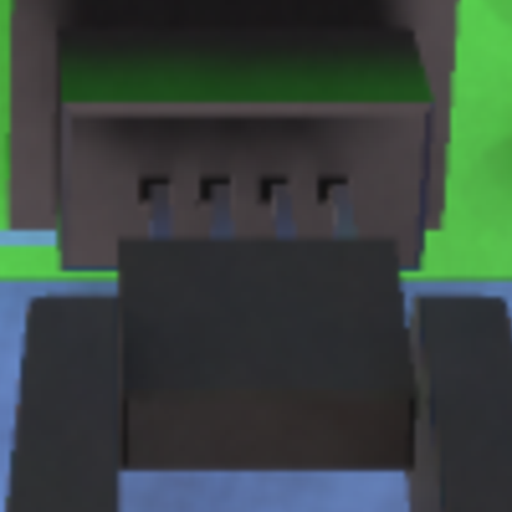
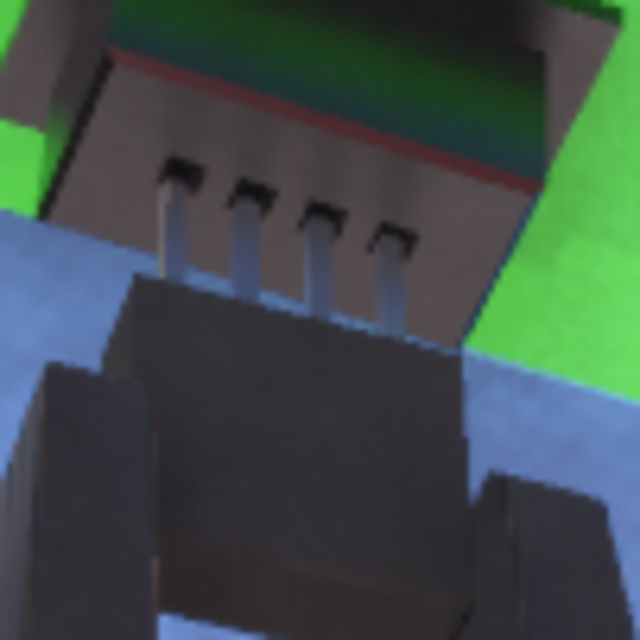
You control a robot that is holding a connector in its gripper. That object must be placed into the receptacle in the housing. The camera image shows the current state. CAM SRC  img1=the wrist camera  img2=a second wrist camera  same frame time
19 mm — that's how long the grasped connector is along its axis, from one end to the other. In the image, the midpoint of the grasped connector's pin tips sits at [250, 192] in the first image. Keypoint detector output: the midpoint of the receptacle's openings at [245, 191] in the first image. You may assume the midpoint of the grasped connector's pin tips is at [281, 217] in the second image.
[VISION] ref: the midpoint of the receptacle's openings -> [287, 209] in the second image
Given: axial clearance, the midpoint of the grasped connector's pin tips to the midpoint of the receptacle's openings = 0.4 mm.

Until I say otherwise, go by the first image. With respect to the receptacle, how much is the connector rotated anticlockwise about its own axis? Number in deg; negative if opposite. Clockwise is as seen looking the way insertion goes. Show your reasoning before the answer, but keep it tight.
Across its leading end, its midline runs from [151, 192] to [349, 192]
Matched to the receptacle, that would run from [151, 190] to [349, 195]
So it's rolled about 2° anticlockwise
So: 2

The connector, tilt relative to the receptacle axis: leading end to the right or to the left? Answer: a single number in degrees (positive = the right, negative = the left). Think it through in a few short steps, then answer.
Leading end at [250, 192]
10 mm back along its center line: [259, 313]
If it were straight, that would be at [271, 308]
The difference has a component of 13.0 px to the left
At about 25.12 px/mm, that's 13.0 / 25.12 = 0.5 mm
Its back end leans asin(0.5 / 10) = 3° that way, so its leading end points to the right
So: 3
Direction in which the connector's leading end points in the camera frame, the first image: [0.00, -0.44, 0.90]
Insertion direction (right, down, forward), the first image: [-0.05, -0.41, 0.91]
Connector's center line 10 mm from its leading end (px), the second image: [283, 413]
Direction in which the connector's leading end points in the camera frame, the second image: [0.03, -0.60, 0.80]
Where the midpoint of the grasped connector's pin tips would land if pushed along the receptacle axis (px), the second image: [282, 211]
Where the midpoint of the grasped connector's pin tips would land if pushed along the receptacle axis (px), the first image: [249, 188]
